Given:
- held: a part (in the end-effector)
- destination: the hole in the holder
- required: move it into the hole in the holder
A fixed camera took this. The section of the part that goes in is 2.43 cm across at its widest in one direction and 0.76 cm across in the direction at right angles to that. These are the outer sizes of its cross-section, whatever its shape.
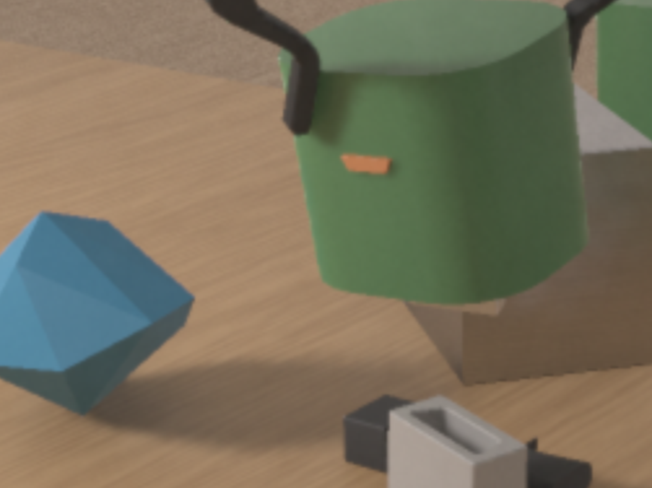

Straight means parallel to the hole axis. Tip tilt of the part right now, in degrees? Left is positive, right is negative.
-9°
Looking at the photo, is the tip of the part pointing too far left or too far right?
It's pointing too far right.
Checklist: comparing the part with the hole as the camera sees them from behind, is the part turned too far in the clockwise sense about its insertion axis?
No
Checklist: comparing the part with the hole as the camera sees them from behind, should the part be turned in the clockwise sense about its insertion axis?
Yes
